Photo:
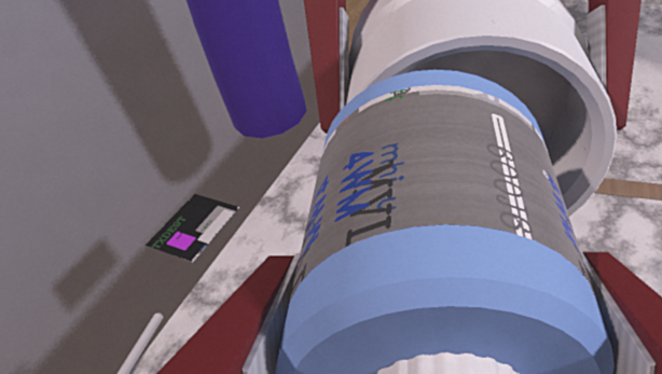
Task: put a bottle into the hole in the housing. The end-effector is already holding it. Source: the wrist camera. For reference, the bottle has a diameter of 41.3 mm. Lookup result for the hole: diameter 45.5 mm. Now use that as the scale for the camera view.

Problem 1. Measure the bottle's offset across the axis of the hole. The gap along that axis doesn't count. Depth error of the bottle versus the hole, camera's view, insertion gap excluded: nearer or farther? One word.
nearer

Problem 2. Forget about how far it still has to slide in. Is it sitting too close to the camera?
Yes

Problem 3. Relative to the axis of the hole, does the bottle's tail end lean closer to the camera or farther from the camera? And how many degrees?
0°
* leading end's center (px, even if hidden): (433, 158)
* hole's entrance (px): (477, 157)
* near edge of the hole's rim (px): (470, 56)
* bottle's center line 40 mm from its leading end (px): (443, 355)
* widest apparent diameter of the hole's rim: 234 px
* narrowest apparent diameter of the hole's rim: 180 px
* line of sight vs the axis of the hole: 40°
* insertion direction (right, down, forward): [-0.01, -0.58, 0.82]
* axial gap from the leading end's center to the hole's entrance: 2 mm
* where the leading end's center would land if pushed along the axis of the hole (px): (432, 151)
